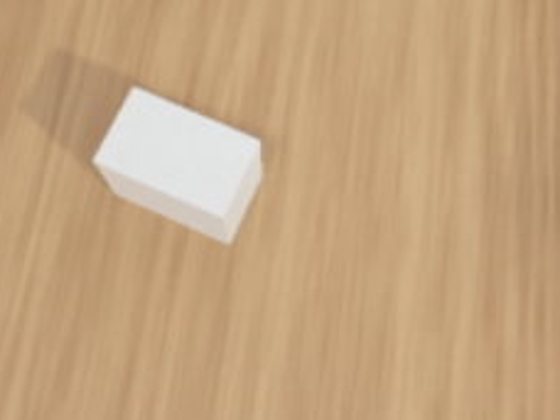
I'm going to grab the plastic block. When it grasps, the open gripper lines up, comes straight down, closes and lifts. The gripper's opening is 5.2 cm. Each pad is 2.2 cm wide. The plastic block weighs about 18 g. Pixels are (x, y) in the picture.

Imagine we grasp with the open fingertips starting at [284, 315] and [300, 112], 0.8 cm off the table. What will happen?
It slips out as the fingers close.
